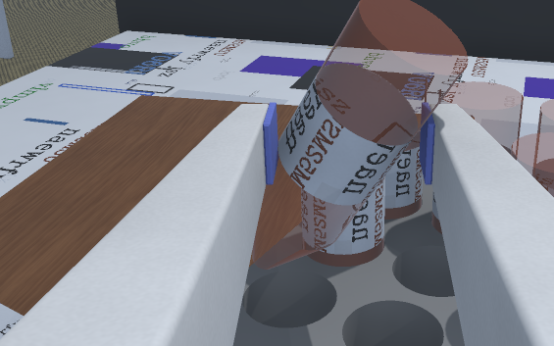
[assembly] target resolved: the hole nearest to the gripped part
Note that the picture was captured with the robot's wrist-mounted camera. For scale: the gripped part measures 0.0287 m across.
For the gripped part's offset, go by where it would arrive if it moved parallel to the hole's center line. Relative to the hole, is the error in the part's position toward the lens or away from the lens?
Away from the lens

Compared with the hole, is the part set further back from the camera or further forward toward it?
Further back

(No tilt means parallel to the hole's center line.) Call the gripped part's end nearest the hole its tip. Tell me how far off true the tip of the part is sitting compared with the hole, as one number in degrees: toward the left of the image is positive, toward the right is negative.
24°

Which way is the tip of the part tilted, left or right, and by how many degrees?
Left, 24 degrees

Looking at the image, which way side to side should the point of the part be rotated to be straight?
Right

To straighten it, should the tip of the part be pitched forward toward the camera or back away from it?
The tip should be pitched forward toward the camera.

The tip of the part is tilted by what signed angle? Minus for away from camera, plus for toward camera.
-21°

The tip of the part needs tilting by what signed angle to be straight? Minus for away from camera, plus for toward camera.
+21°

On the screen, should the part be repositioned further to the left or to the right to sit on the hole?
It should be repositioned further to the right.
